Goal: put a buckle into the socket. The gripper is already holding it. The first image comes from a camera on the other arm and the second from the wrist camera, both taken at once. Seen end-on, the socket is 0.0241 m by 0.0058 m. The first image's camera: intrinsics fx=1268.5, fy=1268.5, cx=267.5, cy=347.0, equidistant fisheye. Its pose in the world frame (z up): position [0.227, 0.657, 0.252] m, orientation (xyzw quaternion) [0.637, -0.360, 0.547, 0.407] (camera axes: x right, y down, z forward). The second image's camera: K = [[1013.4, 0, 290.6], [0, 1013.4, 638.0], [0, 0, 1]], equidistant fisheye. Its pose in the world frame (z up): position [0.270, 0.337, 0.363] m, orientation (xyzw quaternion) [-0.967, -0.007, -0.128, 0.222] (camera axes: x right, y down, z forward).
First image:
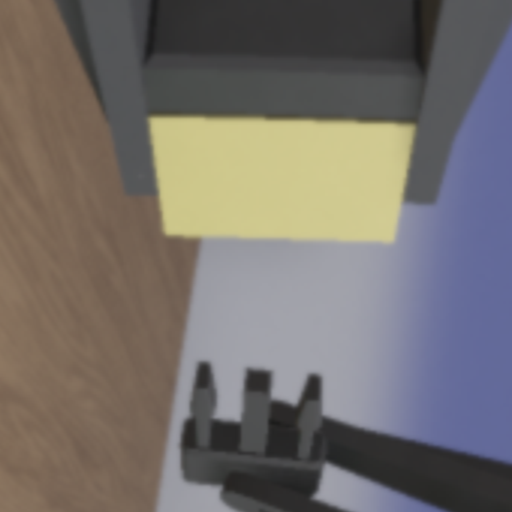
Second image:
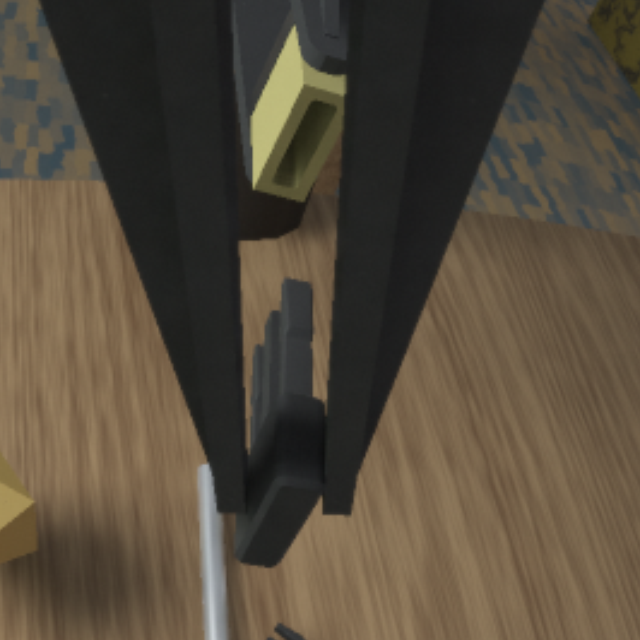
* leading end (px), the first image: (258, 381)
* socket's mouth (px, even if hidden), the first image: (280, 199)
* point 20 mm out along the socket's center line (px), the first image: (278, 269)
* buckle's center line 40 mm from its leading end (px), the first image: (251, 467)
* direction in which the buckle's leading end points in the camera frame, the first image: [0.04, -0.44, -0.90]
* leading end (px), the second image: (281, 318)
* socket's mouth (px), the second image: (303, 145)
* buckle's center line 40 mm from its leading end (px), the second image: (277, 510)
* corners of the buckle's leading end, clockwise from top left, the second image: (284, 277), (312, 283), (278, 356), (252, 351)
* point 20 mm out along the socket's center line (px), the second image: (308, 206)
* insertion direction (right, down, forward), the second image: [-0.04, -0.91, 0.42]
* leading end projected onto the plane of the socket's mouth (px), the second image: (273, 149)
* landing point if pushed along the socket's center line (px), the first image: (257, 235)
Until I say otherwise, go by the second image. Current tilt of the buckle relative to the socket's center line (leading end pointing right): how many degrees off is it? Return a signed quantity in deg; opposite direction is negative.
3
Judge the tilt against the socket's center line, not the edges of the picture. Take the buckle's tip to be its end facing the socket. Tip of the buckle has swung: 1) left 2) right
2
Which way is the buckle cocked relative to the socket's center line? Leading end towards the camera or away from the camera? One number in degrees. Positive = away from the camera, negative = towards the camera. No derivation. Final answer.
-1
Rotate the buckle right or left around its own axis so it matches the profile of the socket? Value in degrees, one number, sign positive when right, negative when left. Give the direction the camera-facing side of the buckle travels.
4
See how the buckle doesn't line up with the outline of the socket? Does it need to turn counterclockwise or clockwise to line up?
clockwise
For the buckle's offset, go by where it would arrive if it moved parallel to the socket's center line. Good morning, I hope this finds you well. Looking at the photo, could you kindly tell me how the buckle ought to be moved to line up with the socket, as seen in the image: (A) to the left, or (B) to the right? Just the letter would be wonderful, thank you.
B
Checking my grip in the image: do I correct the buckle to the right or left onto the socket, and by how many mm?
Right, 6.3 mm
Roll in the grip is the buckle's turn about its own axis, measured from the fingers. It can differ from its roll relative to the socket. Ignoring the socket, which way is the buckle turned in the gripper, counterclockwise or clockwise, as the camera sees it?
It's turned clockwise in the gripper.
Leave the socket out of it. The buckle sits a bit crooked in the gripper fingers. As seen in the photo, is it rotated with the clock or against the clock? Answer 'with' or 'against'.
with
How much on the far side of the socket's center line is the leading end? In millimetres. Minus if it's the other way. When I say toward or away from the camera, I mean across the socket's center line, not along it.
0.4
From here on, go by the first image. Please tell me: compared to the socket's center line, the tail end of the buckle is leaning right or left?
left
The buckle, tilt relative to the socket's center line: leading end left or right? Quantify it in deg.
right, 2°
